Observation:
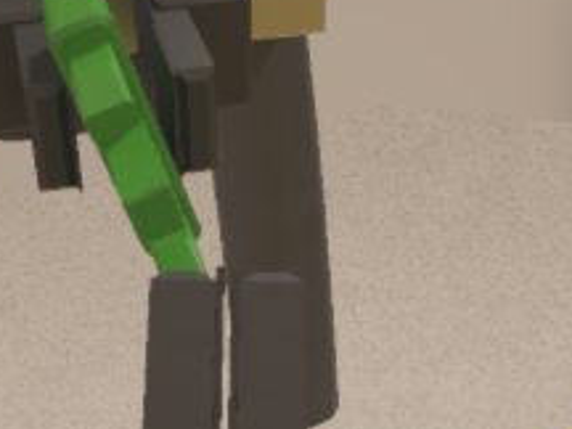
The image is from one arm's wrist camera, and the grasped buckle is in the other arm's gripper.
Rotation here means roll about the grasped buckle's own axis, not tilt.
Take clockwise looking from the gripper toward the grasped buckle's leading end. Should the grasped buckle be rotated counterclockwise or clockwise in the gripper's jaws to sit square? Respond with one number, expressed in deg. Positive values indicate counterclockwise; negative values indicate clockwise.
17
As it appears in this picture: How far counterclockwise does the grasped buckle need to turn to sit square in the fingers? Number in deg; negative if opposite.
-17
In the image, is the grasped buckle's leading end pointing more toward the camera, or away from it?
Toward
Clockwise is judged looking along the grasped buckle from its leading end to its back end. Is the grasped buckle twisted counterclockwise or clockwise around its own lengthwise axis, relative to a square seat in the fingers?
Counterclockwise
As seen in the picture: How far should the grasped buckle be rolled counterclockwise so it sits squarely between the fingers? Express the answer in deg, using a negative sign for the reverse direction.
-17
